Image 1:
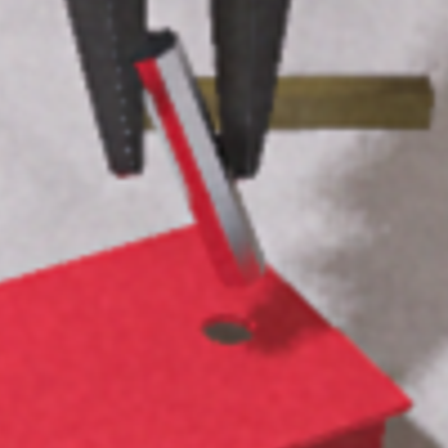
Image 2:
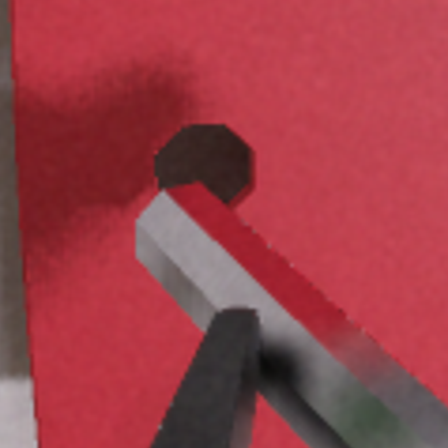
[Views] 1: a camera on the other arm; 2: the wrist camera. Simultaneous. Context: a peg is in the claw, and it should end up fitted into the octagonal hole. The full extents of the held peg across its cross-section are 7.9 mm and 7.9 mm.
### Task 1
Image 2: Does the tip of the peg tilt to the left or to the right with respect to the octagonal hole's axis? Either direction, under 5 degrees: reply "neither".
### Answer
left

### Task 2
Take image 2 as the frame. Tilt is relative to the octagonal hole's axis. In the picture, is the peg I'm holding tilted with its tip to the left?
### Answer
Yes

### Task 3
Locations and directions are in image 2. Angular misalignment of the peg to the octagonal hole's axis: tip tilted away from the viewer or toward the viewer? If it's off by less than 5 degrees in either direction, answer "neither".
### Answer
toward

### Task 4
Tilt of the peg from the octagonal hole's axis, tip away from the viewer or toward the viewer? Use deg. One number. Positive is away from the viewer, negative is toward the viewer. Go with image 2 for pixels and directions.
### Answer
-9

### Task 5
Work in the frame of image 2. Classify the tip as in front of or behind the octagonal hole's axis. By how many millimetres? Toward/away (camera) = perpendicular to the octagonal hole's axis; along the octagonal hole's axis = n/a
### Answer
behind, 0.4 mm

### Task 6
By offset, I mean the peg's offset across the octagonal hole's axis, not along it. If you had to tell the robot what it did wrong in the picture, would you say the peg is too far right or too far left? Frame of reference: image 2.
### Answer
I'd say it's too far left.

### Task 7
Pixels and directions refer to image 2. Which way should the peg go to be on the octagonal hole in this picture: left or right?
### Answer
right
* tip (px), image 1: (242, 271)
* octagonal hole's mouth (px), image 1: (227, 328)
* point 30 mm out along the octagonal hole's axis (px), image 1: (237, 178)
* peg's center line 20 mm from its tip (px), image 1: (207, 182)
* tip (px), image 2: (181, 229)
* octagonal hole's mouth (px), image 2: (204, 172)
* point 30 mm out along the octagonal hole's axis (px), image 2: (250, 330)
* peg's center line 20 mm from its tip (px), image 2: (303, 353)
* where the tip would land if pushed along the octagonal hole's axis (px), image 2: (171, 185)
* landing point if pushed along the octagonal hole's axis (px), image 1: (239, 320)
